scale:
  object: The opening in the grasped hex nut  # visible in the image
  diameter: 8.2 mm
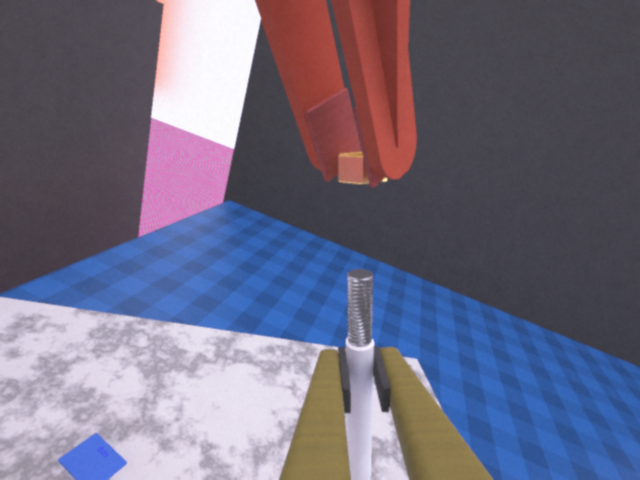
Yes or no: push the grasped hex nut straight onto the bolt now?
Yes. It's lined up and straight, so guide it straight on.
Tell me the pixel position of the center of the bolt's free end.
(360, 273)
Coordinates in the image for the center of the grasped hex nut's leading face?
(362, 179)
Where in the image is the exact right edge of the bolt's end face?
(373, 274)
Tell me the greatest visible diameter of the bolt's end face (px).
25 px
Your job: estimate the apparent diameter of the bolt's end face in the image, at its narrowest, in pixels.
10 px
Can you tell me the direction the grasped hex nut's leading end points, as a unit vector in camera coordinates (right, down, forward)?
[0.03, 0.94, 0.33]
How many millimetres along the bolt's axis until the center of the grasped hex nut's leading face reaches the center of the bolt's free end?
28 mm
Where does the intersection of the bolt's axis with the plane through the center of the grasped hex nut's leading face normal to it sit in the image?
(361, 179)
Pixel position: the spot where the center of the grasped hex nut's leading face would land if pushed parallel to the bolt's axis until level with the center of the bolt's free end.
(361, 273)
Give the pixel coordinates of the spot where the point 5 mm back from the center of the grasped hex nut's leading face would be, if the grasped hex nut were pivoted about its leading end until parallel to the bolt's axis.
(362, 161)
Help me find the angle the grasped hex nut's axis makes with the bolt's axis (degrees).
0 degrees
